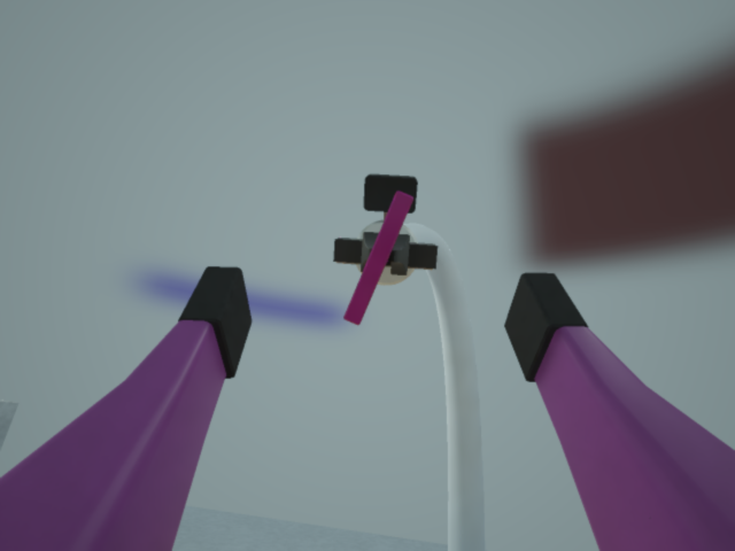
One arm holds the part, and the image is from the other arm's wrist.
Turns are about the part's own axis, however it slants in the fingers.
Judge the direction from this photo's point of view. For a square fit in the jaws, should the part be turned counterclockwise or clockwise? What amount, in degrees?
counterclockwise, 19°
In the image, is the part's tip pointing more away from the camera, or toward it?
toward
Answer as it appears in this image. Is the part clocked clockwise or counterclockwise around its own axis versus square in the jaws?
clockwise
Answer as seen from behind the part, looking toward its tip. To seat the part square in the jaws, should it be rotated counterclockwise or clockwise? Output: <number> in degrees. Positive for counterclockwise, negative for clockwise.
-19
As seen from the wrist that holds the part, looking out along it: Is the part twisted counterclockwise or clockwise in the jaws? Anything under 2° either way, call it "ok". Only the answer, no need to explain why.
counterclockwise
